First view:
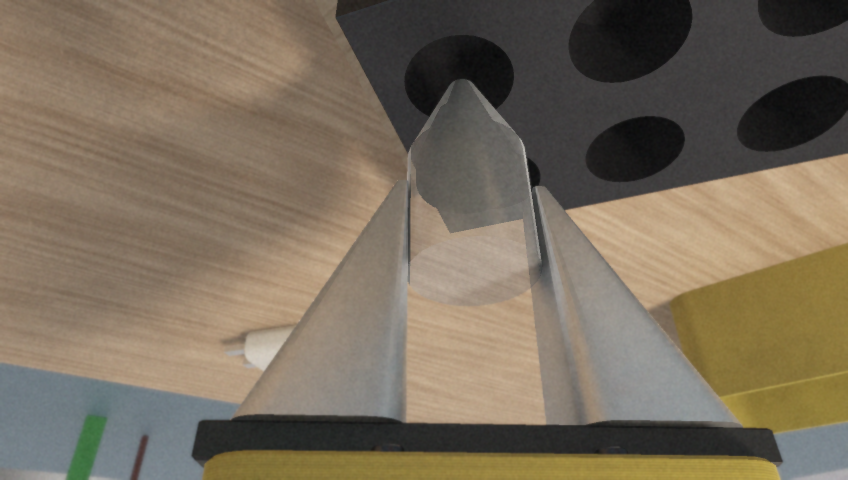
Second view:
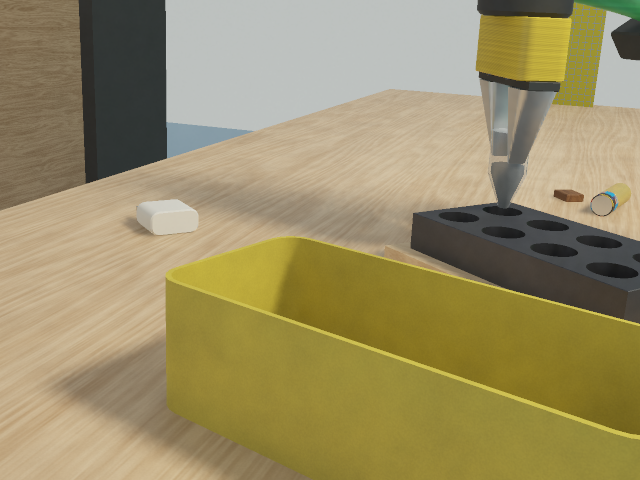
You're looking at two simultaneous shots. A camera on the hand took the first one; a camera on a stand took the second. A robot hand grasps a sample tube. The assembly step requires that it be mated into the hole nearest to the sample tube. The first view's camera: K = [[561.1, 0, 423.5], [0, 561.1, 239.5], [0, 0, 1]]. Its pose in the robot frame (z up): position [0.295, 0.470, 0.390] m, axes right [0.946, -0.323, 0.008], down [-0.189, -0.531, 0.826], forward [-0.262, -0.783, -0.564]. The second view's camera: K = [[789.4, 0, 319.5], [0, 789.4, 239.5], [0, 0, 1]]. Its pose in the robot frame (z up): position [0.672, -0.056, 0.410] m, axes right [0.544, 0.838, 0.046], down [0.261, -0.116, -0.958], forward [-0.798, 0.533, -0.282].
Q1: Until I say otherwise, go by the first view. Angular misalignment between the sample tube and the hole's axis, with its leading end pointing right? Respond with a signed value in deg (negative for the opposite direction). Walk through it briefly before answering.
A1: Leading end at (461, 89)
50 mm back along its center line: (472, 248)
If it were straight, that would be at (472, 248)
The difference has a component of 0.1 px left
At about 4.72 px/mm, that's 0.1 / 4.72 = 0.0 mm
Its rear end leans asin(0.0 / 50) = 0° that way
So: 0

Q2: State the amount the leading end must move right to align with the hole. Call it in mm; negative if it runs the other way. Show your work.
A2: Leading end at (461, 89), hole at (458, 82)
Gap along the axis ≈ 3.0 mm
Pushed straight in, it lands at (460, 82)
Its miss has a component of 1.9 px right
Scale that way ≈ 3.77 px/mm
Offset = 1.9 / 3.77 = 0.5 mm
So: -0.5

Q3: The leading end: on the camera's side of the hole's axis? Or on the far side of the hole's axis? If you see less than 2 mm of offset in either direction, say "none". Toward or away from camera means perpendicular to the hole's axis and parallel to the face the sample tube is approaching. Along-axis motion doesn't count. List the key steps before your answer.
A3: The first view: leading end at (461, 89), hole at (458, 82)
The second view: leading end at (503, 207), hole at (502, 211)
Let g be the gap along the axis, d the offset away from the first view's camera, and s the offset to the right in the first view
s ≈ 0.5 mm
In the first view it looks 2.0 mm out along the axis: 0.64 g + 0.76 d = 2.0
In the second view it looks 2.8 mm out along the axis: 0.97 g - 0.13 d - 0.19 s = 2.8
Solving: g = 3.0 mm, d = 0.1 mm
So: none
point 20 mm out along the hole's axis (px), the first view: (462, 136)
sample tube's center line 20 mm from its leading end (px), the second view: (506, 180)
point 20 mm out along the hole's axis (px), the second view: (505, 184)
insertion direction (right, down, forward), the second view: [-0.05, 0.96, 0.28]
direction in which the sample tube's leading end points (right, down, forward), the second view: [-0.05, 0.96, 0.28]
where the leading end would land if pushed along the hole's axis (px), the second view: (502, 211)
